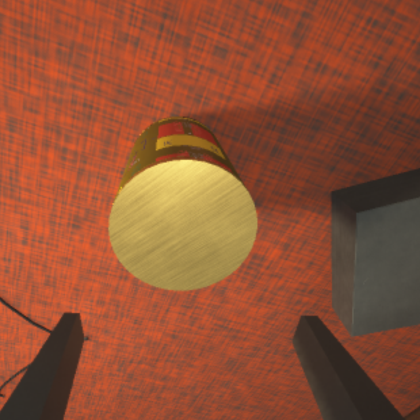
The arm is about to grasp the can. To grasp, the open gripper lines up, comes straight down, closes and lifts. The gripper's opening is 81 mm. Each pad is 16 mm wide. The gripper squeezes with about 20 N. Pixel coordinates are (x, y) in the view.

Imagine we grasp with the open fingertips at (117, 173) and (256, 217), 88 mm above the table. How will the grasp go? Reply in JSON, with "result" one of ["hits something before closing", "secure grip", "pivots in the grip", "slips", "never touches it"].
{"result": "secure grip"}
